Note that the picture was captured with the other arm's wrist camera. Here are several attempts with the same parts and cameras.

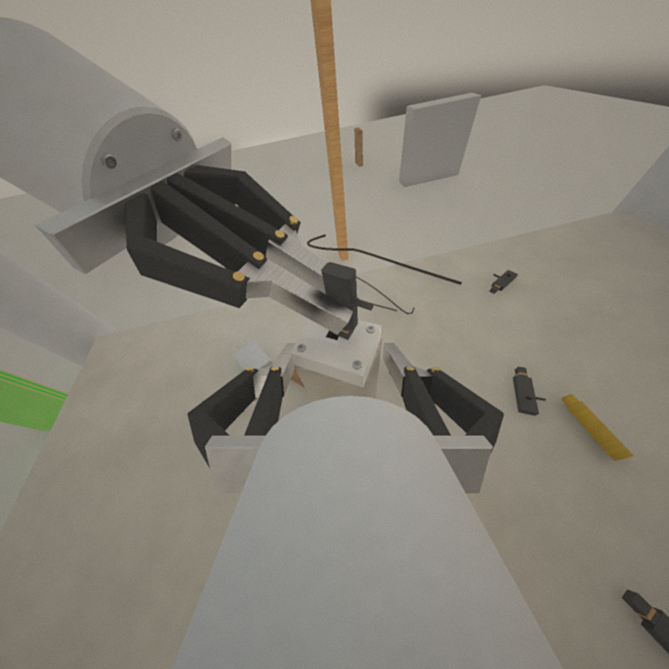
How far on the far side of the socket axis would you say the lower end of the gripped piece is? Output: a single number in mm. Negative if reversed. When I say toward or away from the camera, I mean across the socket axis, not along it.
-3.5

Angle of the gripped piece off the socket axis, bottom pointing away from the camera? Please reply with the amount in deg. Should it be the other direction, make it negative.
0

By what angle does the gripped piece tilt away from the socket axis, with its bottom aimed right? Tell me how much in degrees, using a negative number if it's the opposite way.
0

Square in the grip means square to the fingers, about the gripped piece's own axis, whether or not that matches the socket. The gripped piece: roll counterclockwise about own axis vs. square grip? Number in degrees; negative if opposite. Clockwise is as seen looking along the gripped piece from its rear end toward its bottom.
-7
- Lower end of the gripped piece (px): (345, 334)

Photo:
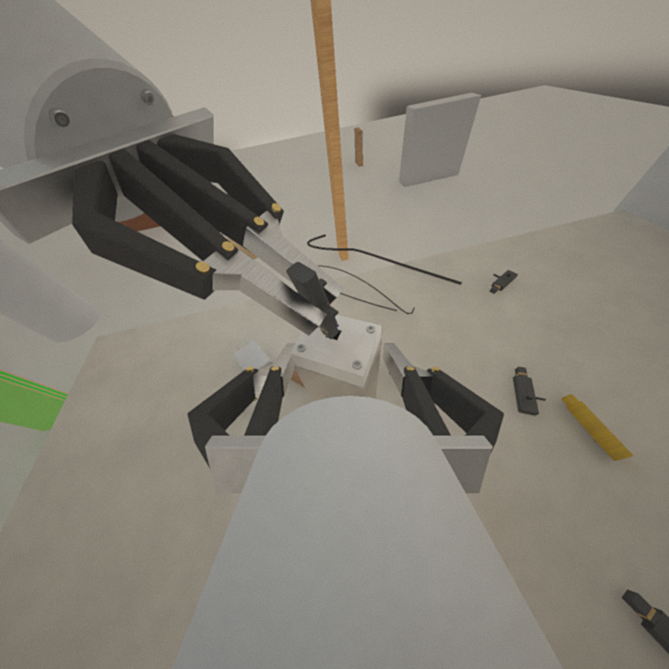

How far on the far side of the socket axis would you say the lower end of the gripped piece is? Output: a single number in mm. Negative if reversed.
-3.5

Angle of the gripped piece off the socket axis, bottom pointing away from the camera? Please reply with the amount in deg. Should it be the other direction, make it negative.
1

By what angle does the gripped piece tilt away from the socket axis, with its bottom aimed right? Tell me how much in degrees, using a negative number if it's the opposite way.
9

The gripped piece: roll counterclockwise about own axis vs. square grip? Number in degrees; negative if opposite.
-23
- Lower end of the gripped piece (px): (331, 332)

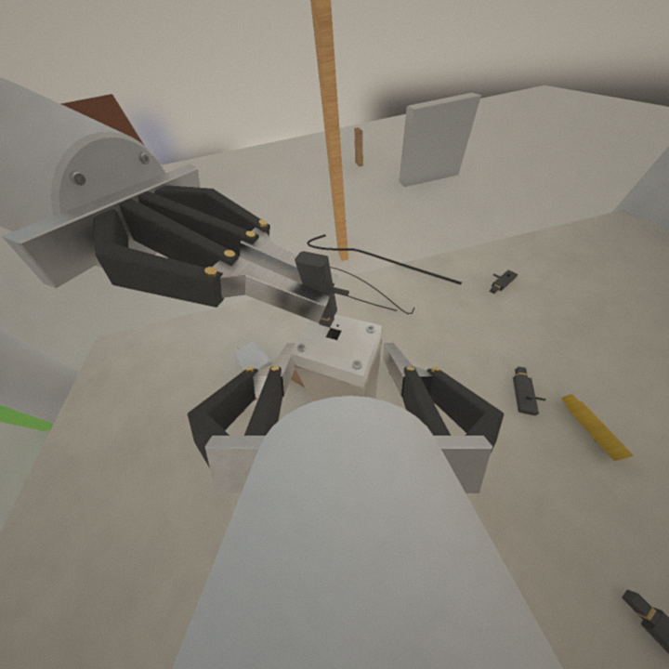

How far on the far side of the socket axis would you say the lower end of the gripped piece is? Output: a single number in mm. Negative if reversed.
5.9

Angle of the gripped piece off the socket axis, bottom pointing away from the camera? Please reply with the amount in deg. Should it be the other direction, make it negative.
2

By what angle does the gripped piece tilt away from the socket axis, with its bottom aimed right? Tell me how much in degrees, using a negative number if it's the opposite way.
1

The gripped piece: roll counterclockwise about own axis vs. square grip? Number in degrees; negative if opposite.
-11
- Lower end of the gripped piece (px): (327, 322)

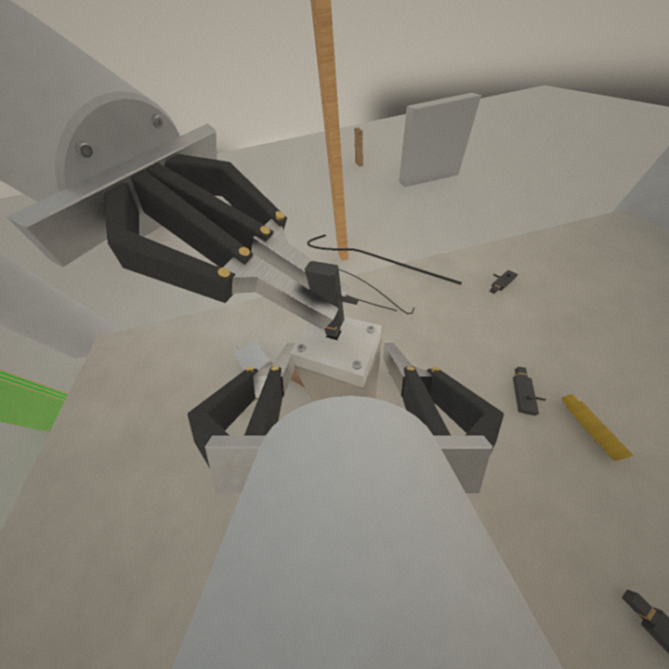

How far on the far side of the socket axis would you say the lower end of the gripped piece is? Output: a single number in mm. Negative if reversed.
0.0

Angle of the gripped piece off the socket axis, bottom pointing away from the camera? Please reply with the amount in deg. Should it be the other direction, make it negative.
0

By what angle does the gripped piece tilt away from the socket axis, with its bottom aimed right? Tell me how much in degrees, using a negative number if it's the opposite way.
0

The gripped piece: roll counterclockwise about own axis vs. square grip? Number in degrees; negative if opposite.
0
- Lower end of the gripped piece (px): (333, 331)

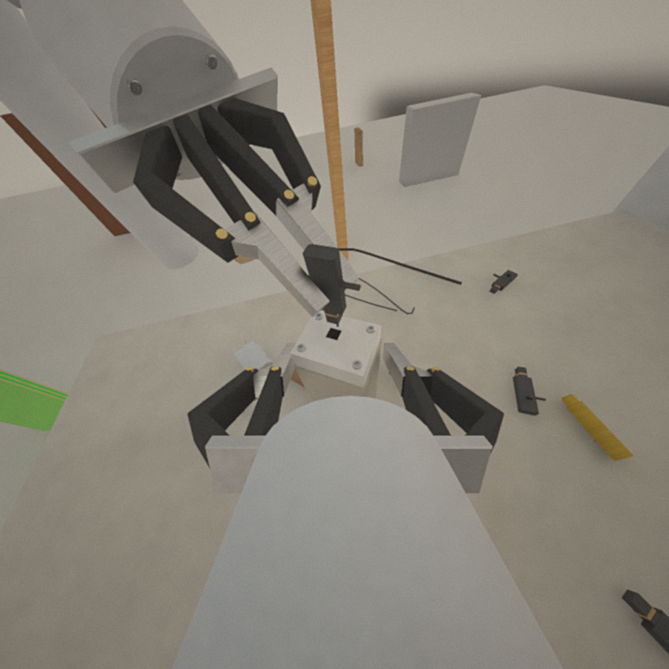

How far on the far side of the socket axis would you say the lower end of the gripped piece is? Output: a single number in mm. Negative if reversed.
2.3

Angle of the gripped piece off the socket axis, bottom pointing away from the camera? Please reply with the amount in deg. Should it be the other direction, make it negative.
3

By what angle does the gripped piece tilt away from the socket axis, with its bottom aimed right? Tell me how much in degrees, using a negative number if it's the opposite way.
2

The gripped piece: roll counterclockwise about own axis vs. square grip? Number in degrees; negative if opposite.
25
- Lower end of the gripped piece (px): (335, 319)
